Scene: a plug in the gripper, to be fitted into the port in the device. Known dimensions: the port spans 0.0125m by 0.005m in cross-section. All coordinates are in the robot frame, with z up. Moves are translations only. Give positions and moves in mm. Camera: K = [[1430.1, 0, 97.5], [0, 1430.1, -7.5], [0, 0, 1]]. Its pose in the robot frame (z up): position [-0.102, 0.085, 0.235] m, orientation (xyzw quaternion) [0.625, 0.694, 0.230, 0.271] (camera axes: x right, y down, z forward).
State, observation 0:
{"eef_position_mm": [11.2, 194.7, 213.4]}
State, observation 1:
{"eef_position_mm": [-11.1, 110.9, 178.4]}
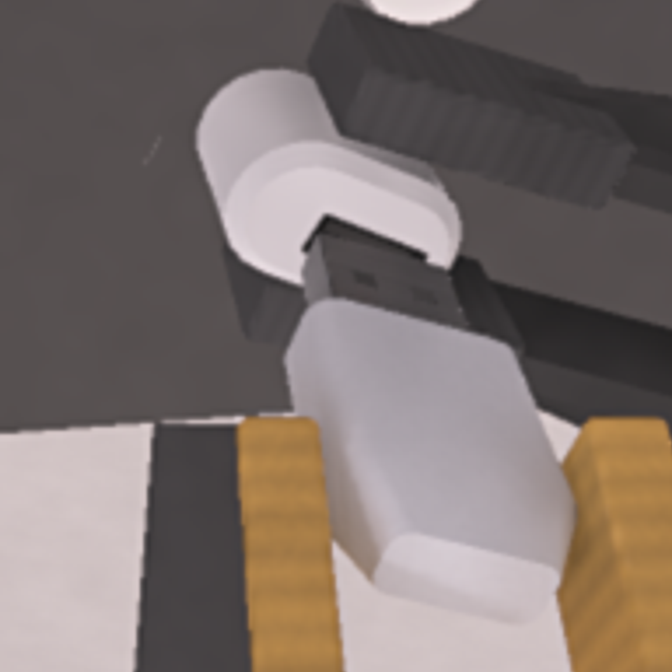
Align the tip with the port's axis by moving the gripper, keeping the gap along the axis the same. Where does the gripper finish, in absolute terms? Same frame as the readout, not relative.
[-3.8, 115.3, 179.9]
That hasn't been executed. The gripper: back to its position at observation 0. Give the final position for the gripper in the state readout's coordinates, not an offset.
[11.2, 194.7, 213.4]
